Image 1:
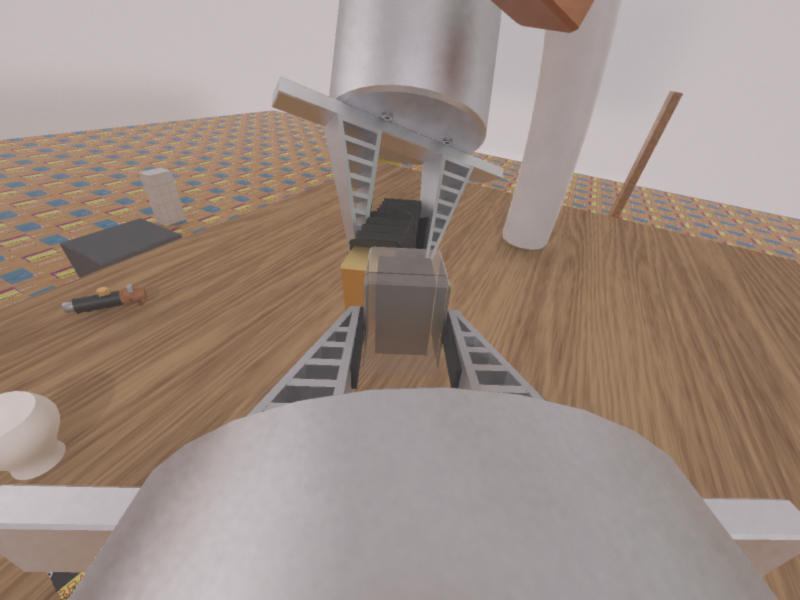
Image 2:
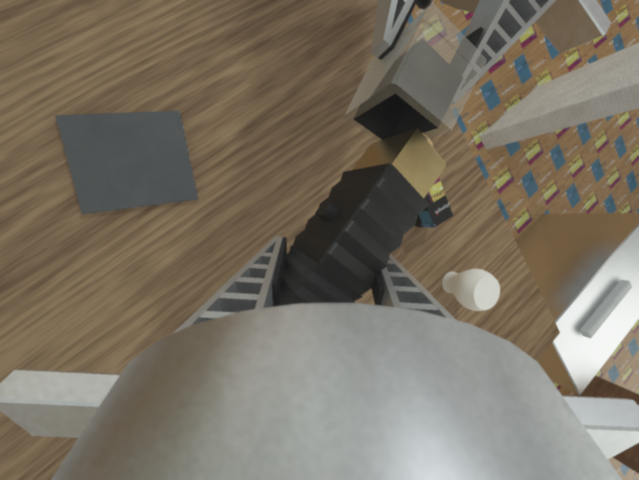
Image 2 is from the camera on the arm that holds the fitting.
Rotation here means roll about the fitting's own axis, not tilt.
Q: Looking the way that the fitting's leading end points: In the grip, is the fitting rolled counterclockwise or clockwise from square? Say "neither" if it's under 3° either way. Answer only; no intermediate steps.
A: Clockwise
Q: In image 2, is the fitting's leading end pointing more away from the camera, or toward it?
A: Away
